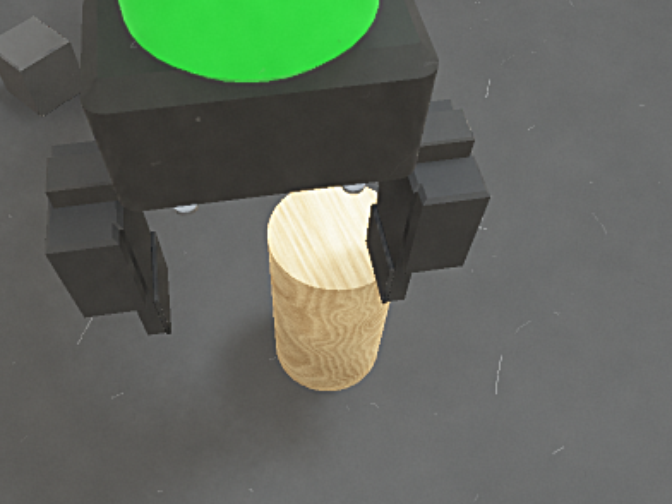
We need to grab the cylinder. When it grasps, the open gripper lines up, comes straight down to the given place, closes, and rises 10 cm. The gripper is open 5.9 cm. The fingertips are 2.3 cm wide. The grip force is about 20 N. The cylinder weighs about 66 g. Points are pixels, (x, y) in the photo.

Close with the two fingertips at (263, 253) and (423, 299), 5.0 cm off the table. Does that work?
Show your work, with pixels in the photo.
Way in: clear.
The fingers overlap it by 2.7 cm from their tips.
Width at the pads: 4.2 cm
Once gripped, the pads press on it head-on.
Weight: about 66 g
Center of mass: (330, 296), 0.2 cm horizontally from the middle of where it's gripped
The pads can hold that.
Answer: Yes.
